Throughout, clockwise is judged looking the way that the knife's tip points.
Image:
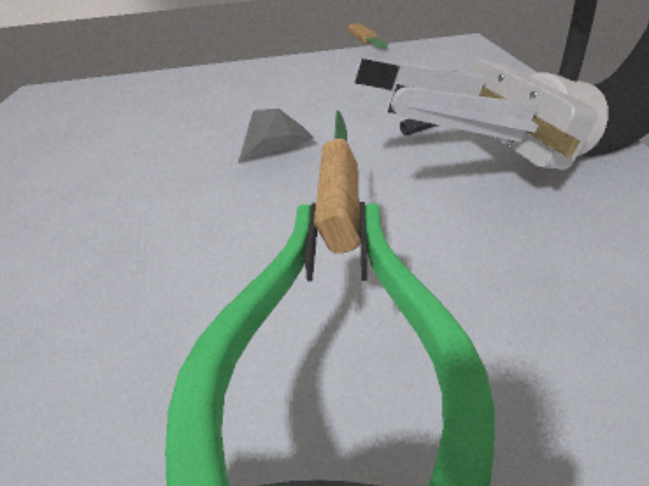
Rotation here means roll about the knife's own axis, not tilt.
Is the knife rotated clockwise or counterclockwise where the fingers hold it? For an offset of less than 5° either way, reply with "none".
Counterclockwise
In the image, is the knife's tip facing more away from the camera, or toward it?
Away
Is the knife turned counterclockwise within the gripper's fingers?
Yes
